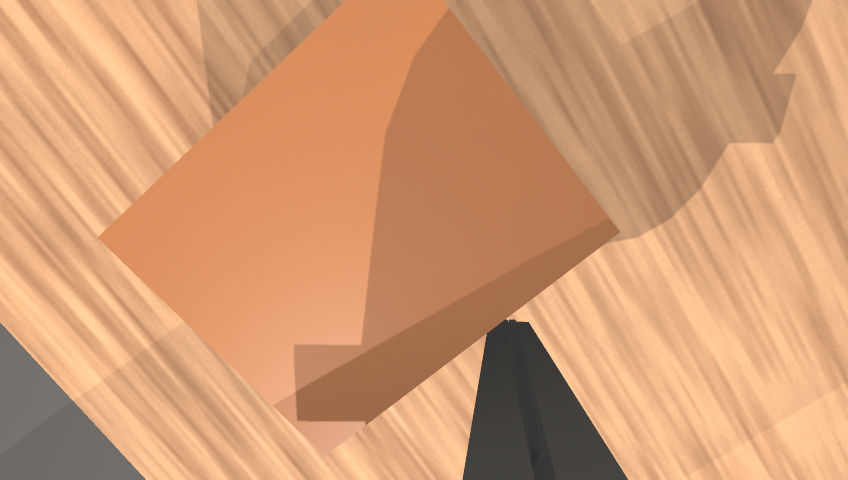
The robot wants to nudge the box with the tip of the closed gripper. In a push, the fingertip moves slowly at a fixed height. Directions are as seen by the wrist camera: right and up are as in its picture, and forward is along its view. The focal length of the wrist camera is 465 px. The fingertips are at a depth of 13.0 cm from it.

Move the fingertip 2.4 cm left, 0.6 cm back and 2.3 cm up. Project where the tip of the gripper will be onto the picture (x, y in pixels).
(420, 253)

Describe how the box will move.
It slides along with almost no turn.
